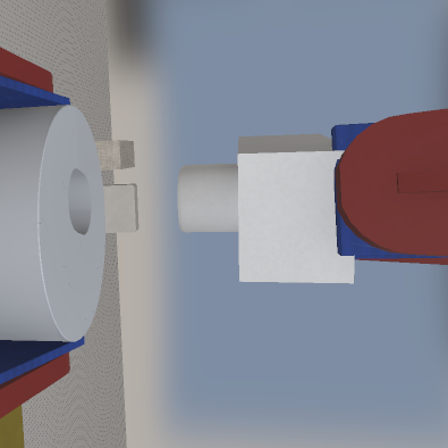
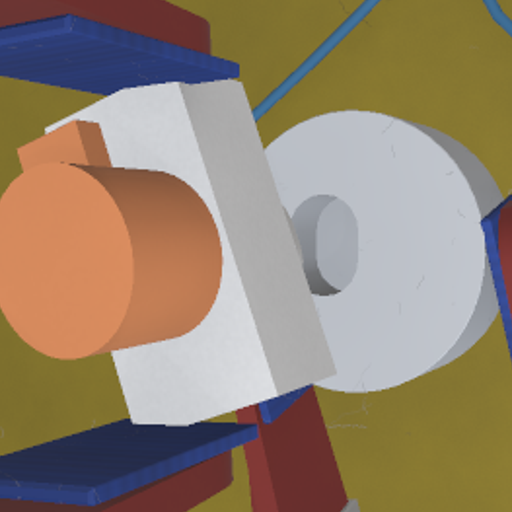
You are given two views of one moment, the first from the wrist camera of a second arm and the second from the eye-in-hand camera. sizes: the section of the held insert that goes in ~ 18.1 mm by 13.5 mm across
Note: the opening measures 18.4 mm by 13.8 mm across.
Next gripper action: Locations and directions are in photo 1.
Turn the held insert 20° clockwise, as seen from its tail end. Then slide it straight in.
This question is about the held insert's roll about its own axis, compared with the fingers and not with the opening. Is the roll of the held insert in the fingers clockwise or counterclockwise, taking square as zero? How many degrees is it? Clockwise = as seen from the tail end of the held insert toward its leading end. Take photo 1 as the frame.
counterclockwise, 17°
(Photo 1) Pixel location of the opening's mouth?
(80, 202)
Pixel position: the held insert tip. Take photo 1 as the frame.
(181, 197)
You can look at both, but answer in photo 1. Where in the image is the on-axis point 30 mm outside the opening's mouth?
(218, 198)
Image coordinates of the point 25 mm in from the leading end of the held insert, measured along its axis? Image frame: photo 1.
(305, 196)
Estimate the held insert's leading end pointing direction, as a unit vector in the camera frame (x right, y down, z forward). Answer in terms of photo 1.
[-0.98, 0.01, 0.21]
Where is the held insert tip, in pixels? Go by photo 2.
(262, 248)
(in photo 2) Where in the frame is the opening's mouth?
(323, 245)
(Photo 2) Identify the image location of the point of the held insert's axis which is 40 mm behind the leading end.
(110, 257)
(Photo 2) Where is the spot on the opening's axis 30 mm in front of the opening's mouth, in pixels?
(240, 249)
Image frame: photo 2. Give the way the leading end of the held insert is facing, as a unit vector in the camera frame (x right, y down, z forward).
[0.42, -0.02, 0.91]
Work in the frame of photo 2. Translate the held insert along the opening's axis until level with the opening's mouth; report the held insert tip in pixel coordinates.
(321, 245)
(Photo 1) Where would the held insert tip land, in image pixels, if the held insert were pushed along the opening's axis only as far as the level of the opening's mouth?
(80, 200)
